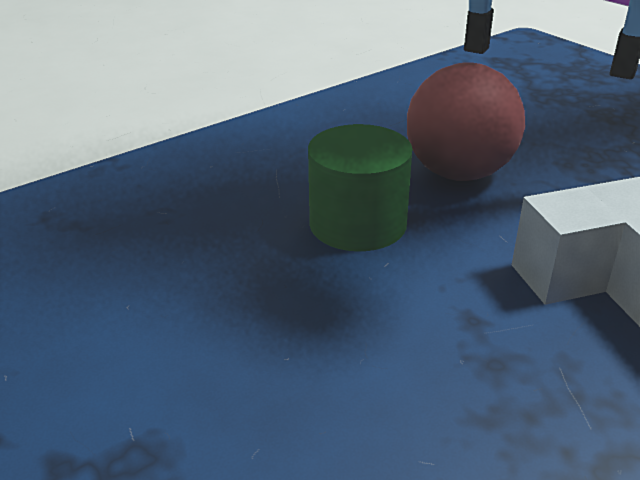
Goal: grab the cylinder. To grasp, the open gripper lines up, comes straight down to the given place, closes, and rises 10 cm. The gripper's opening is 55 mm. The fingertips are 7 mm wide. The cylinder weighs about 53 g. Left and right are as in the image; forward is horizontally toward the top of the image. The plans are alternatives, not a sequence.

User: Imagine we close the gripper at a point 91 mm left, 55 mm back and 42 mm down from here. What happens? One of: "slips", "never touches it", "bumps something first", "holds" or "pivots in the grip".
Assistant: slips

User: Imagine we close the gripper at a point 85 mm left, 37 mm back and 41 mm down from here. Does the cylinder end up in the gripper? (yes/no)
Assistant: yes

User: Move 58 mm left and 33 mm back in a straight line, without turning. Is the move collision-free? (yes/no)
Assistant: yes

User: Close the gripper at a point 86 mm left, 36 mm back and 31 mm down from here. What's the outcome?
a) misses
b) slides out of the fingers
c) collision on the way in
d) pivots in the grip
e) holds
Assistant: e

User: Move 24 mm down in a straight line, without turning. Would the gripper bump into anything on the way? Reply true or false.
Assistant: true

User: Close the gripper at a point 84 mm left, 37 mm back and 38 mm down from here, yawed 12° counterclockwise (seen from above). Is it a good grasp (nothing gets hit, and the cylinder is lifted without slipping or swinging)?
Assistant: Yes.

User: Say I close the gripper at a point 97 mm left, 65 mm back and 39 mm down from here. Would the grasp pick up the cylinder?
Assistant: No.

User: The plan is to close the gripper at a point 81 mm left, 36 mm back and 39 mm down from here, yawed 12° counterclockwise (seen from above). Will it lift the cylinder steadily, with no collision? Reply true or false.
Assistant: true

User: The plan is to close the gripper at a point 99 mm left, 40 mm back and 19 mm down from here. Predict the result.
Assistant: The fingers miss it, and close on air.

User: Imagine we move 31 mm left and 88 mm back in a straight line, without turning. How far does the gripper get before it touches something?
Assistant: All the way

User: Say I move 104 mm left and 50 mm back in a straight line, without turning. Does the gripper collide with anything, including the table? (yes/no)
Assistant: no

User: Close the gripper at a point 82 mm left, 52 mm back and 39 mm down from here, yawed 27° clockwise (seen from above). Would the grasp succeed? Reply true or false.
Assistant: false

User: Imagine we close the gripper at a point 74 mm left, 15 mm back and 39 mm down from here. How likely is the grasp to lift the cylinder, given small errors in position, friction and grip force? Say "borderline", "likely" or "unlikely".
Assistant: unlikely
